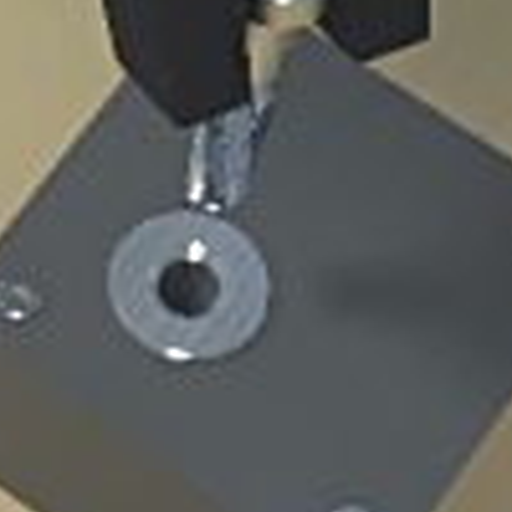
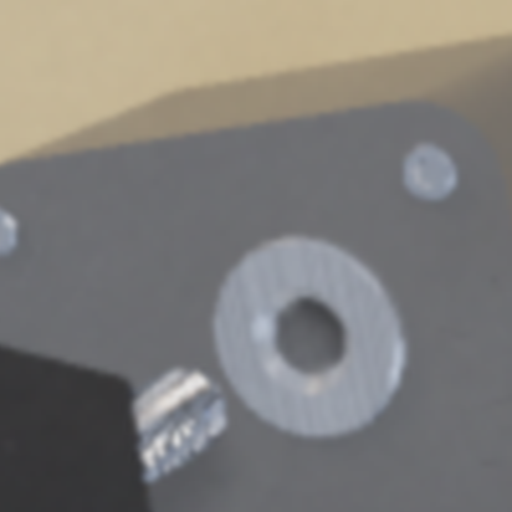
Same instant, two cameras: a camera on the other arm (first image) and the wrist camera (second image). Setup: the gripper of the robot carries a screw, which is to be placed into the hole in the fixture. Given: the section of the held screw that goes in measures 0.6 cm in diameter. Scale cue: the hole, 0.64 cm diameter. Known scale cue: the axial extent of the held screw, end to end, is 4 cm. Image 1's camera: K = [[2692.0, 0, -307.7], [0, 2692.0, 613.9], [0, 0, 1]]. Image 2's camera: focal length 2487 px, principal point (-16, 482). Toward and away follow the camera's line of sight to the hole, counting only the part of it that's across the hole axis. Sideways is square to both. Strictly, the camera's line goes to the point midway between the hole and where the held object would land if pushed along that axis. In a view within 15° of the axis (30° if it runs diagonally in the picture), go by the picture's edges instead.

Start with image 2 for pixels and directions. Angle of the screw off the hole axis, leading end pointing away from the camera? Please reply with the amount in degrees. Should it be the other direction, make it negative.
3.8

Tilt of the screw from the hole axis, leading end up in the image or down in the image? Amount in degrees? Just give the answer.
1.1° down

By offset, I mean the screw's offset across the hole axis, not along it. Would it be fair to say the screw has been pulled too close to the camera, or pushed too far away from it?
pulled

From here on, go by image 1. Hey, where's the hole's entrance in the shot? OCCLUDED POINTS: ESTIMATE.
(191, 282)

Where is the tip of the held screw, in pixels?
(214, 182)

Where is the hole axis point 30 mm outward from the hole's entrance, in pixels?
(260, 139)

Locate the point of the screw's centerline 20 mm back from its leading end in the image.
(248, 75)

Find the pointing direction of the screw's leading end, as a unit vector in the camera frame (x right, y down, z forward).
[0.04, 0.31, 0.95]

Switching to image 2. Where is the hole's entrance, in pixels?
(303, 341)

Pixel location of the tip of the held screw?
(191, 408)

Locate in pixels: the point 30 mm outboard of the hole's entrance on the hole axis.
(106, 463)

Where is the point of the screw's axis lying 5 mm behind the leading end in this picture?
(159, 426)

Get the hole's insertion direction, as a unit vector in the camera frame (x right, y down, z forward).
[0.55, -0.32, 0.77]

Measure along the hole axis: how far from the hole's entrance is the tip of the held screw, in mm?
20.8 mm

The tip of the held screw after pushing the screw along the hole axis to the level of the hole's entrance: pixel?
(321, 327)

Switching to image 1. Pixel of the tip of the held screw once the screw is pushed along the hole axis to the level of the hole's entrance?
(170, 279)
